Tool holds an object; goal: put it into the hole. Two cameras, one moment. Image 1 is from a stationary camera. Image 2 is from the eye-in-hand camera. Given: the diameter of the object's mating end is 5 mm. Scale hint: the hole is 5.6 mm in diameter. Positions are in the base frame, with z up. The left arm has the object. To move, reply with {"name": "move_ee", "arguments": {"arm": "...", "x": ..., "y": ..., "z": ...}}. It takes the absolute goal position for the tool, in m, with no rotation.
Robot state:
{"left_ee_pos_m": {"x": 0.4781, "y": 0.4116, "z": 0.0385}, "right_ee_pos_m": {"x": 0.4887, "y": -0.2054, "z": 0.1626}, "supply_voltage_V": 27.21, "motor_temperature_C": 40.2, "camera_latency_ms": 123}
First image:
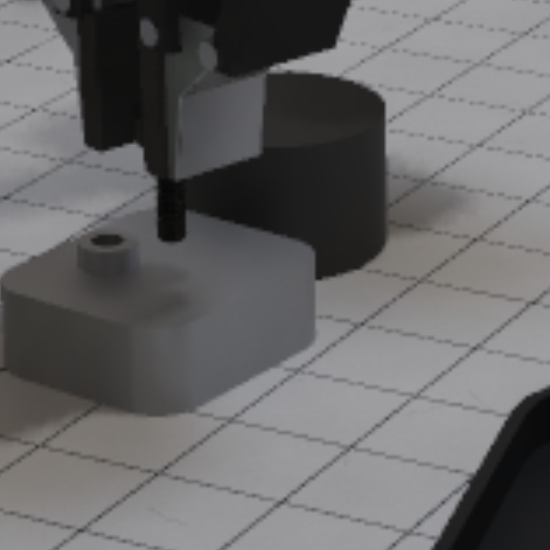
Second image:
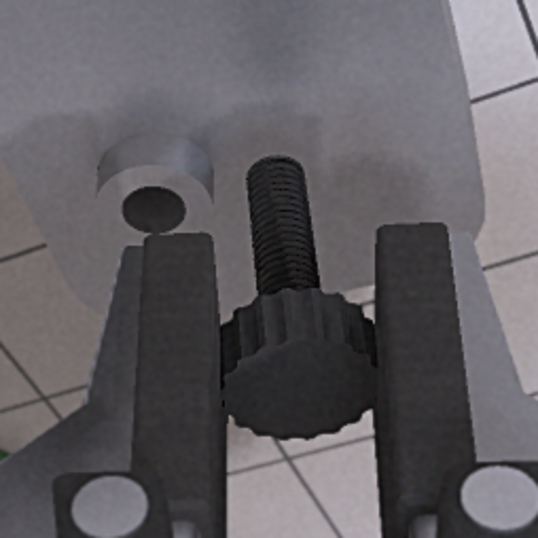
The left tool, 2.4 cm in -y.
{"name": "move_ee", "arguments": {"arm": "left", "x": 0.4781, "y": 0.3876, "z": 0.0385}}
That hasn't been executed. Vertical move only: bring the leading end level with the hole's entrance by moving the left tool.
{"name": "move_ee", "arguments": {"arm": "left", "x": 0.4781, "y": 0.4116, "z": 0.0362}}
